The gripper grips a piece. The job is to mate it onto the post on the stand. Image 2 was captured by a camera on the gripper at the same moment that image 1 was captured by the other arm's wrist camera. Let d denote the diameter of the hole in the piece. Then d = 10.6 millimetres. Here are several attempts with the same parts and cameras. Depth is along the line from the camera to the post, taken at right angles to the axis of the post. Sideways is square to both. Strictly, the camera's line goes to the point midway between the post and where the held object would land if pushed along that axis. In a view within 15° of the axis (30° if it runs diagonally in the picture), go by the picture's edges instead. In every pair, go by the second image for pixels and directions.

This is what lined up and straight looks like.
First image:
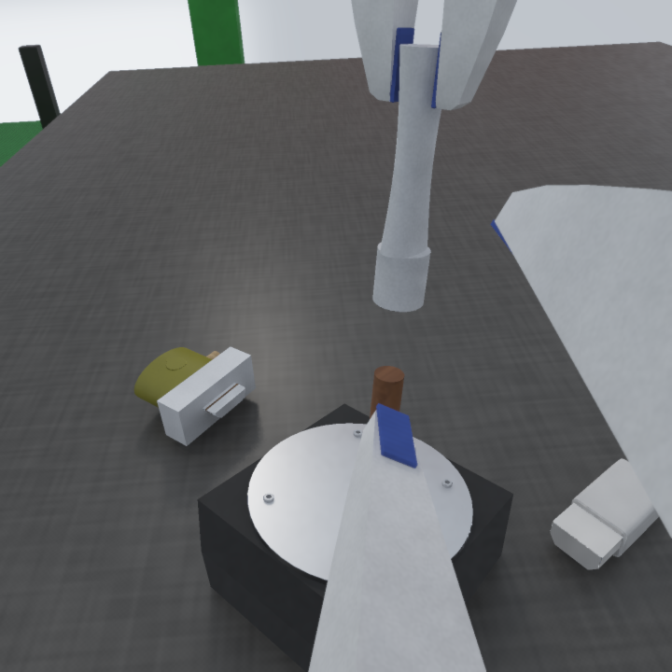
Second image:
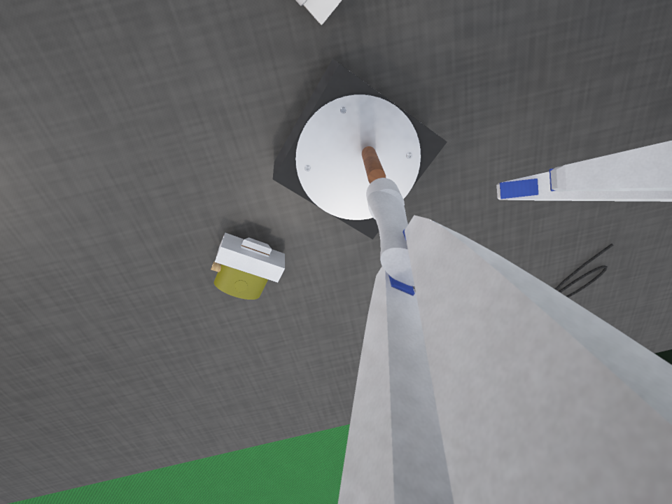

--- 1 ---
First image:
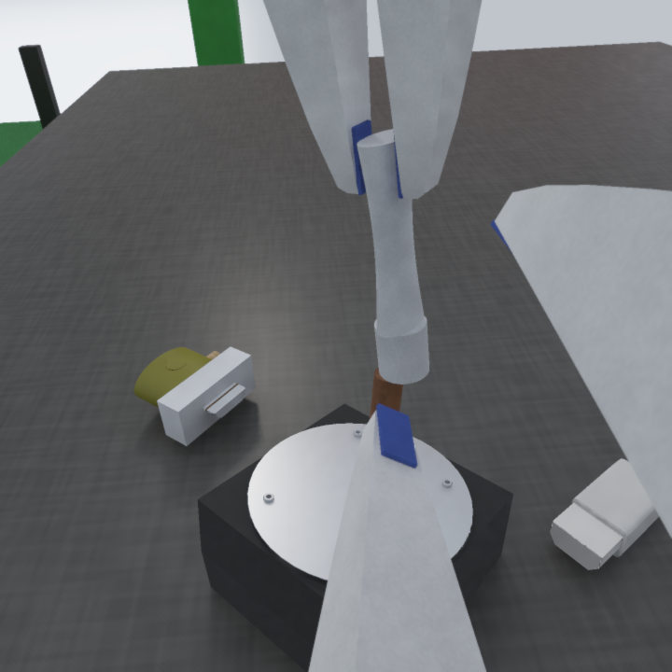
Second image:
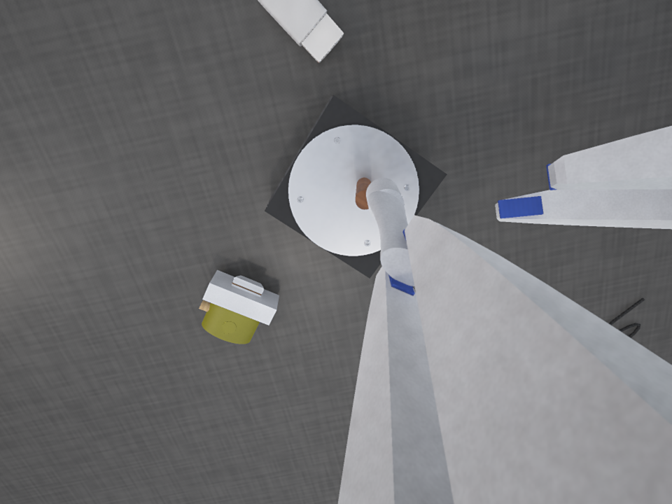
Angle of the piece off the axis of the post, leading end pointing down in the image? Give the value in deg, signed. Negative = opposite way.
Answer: -10

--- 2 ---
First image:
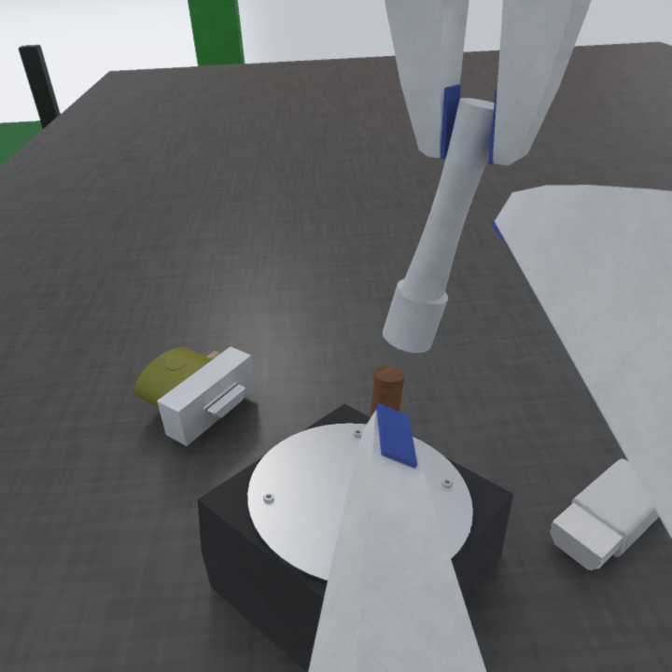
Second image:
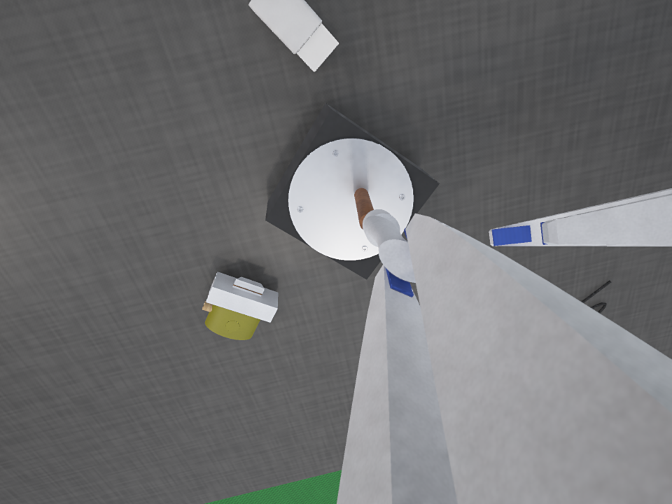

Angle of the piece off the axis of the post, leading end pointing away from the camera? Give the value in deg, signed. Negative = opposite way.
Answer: 9

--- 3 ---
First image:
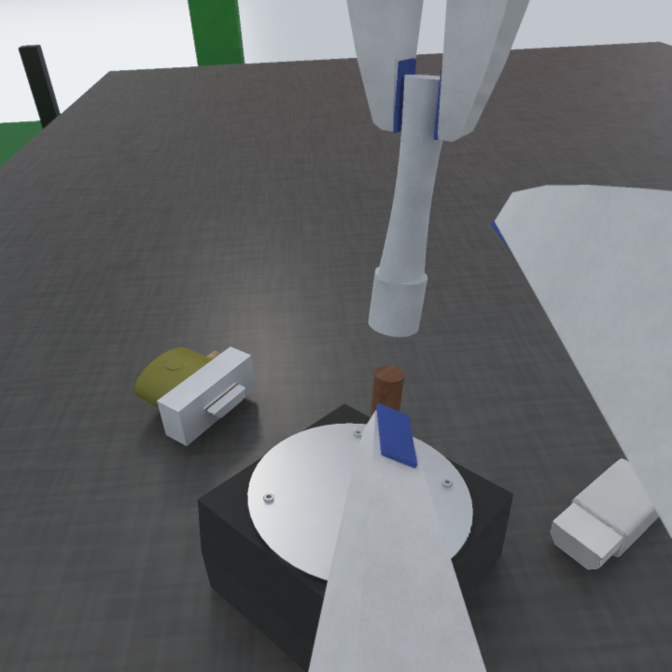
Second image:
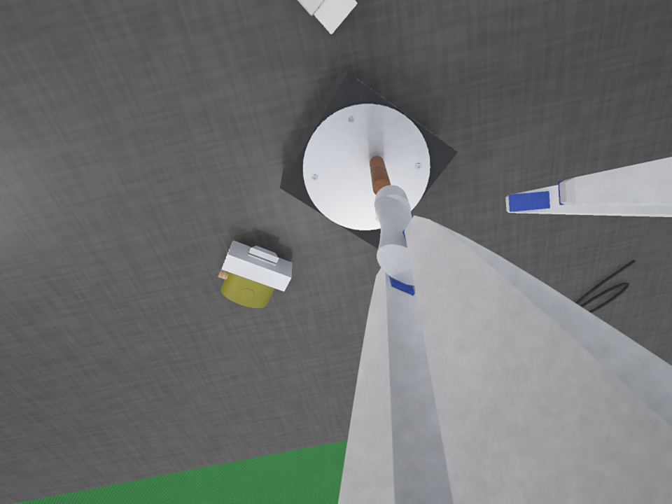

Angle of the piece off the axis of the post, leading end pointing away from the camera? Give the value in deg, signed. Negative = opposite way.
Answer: 2
